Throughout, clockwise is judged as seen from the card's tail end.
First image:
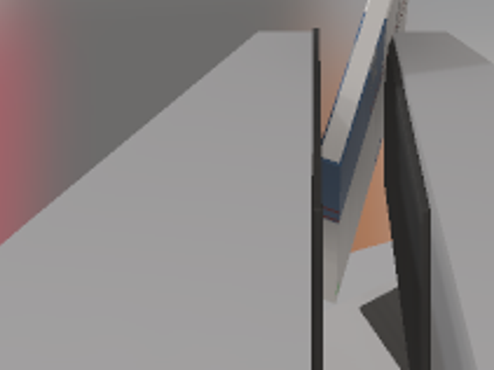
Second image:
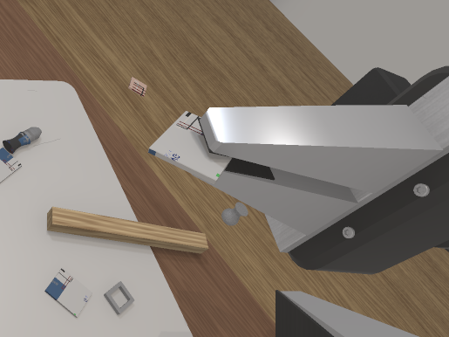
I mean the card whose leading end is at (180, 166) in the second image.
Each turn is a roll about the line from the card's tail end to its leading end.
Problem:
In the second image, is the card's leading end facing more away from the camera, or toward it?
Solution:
Toward

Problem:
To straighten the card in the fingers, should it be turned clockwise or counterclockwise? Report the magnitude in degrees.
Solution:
18.5° counterclockwise

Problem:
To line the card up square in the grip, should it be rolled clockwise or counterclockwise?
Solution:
Counterclockwise

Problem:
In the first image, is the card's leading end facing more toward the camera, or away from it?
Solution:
Away
